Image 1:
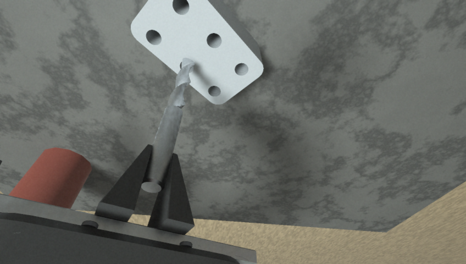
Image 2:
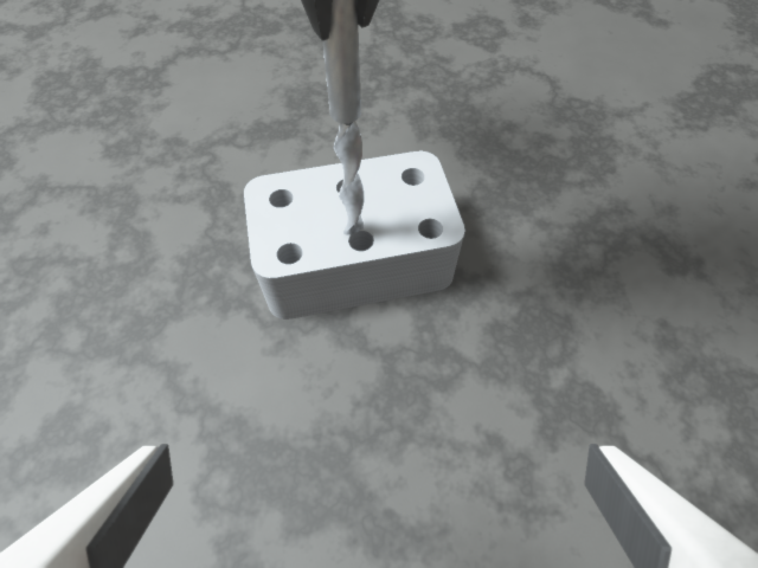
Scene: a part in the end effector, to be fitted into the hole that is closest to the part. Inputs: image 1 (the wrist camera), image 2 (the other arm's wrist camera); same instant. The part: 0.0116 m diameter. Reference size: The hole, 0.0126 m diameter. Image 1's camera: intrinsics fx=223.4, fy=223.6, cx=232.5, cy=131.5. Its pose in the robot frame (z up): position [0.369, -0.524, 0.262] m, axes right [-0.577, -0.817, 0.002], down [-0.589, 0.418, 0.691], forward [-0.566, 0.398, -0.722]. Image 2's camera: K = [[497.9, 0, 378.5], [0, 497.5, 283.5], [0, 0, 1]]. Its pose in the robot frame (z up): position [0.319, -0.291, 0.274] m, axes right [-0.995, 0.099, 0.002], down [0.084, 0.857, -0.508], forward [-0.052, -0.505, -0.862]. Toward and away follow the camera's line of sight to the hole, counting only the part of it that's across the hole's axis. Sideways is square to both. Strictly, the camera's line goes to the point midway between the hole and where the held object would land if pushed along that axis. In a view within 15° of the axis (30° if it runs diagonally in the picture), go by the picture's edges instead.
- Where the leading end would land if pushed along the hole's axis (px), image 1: (189, 60)
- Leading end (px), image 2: (353, 228)
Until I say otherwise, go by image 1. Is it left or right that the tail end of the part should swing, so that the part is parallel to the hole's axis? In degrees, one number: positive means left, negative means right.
0
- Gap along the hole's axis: 2.1 mm
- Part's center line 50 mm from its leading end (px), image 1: (179, 93)
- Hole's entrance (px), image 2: (361, 240)
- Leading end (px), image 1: (189, 61)
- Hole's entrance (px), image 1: (186, 66)
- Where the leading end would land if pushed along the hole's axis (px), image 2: (353, 231)
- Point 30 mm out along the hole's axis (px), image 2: (359, 201)
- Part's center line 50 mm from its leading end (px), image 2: (348, 154)
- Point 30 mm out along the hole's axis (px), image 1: (181, 84)
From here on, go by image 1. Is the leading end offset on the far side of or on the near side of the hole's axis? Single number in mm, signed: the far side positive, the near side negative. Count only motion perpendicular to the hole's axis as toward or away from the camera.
-6.8
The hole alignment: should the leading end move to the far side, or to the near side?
Far side
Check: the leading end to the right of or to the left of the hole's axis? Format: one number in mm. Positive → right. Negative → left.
0.6
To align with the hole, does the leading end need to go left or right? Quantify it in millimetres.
Left, 0.6 mm
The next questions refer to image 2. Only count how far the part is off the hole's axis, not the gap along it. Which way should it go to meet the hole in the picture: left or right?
Right
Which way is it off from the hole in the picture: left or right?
Left
